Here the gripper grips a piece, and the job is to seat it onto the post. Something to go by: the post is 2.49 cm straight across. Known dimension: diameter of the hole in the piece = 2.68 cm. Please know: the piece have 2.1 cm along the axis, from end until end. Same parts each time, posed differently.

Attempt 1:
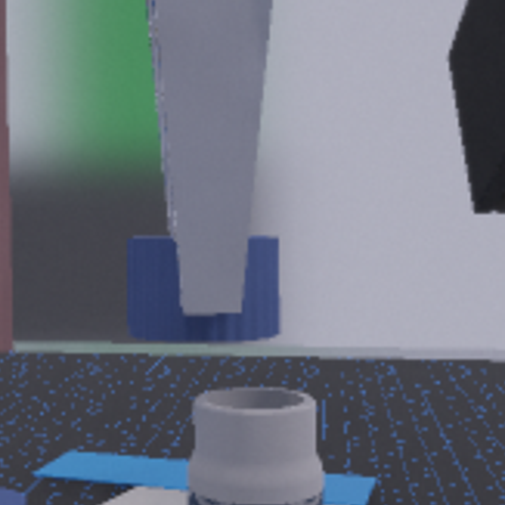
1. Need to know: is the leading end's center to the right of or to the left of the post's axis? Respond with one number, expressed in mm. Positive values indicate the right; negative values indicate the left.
-10.6

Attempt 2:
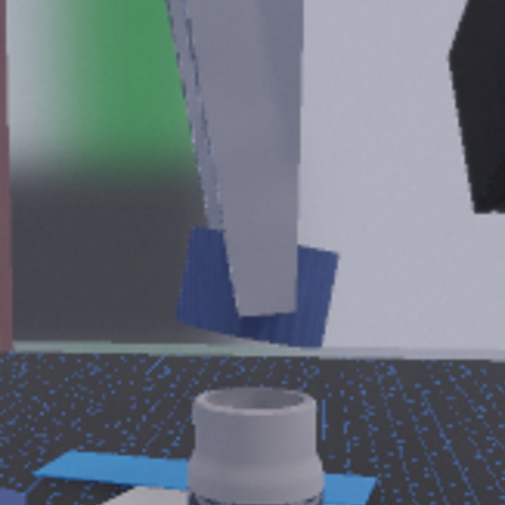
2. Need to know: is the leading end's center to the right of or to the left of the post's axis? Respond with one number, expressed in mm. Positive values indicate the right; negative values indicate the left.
-1.3

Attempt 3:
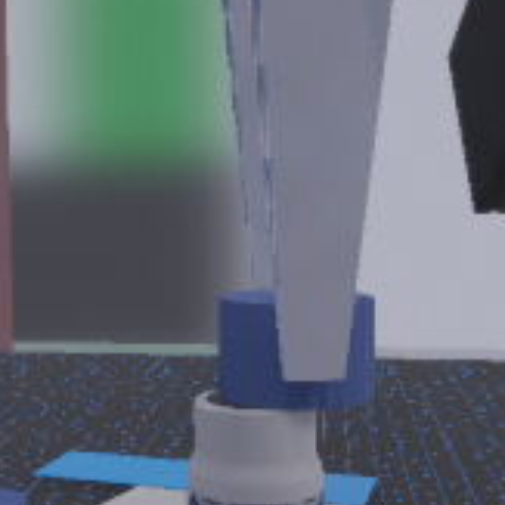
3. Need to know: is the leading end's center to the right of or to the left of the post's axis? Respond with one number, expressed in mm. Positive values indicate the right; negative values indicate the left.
8.4

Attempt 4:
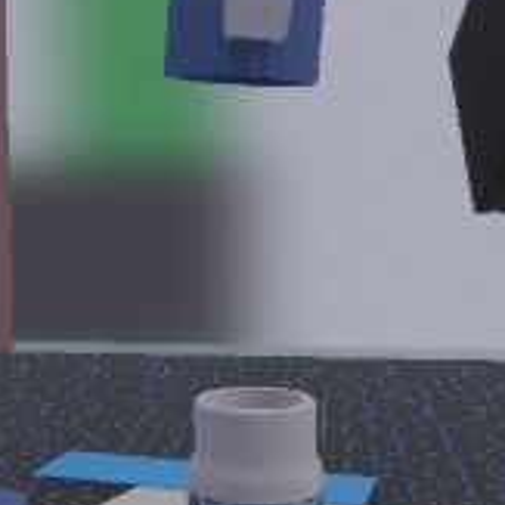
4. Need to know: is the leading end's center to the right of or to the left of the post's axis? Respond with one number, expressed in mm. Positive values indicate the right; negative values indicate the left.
-2.6
